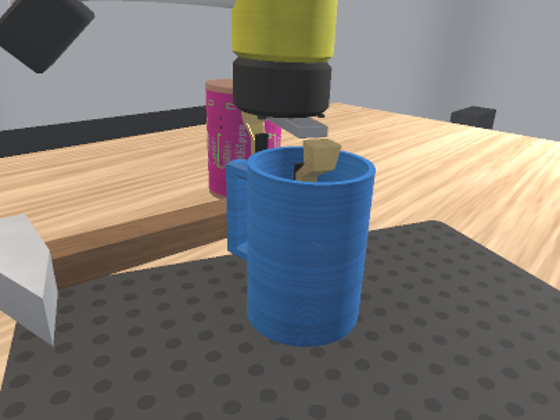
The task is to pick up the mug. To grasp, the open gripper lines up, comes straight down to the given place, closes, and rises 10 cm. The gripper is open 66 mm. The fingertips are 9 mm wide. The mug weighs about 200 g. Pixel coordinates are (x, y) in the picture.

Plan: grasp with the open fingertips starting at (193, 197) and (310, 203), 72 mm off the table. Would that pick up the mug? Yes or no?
Yes
